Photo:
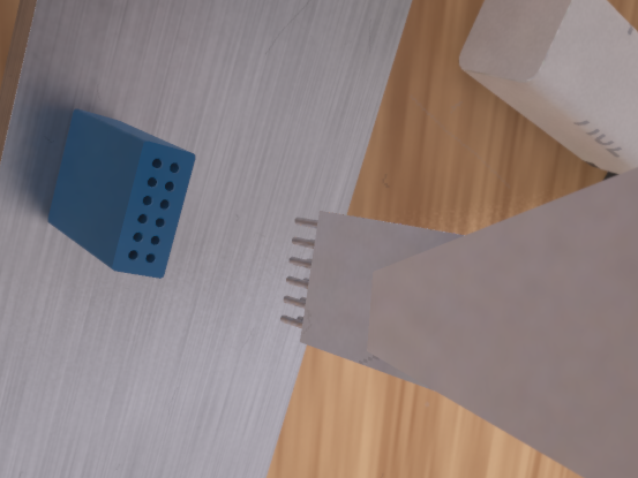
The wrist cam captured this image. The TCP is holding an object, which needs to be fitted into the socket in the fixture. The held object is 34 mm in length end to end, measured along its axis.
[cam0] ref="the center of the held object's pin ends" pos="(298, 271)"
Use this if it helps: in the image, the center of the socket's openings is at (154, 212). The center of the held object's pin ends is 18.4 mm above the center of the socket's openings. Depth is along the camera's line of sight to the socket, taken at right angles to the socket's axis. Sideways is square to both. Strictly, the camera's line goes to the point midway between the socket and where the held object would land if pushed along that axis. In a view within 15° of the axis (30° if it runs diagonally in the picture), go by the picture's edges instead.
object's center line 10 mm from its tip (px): (344, 283)
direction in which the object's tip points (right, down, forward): [-0.65, -0.22, 0.73]
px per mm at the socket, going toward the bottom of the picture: 7.5
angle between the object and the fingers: 7°
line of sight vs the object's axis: 35°
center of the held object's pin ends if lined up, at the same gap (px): (219, 249)
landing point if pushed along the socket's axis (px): (229, 233)
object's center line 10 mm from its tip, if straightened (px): (342, 295)

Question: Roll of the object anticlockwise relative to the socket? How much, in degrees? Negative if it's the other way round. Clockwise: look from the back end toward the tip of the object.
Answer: +4

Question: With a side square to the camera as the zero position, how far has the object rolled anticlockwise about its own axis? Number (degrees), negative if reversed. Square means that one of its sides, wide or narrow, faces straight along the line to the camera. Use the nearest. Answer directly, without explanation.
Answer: +7

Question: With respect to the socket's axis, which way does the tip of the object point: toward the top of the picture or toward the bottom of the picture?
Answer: down

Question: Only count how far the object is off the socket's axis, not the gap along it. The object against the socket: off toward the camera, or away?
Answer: away

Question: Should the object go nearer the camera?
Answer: Yes

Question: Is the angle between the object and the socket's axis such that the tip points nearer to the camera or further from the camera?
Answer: further

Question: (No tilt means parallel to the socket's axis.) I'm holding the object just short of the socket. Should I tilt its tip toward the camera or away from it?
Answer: Toward the camera.
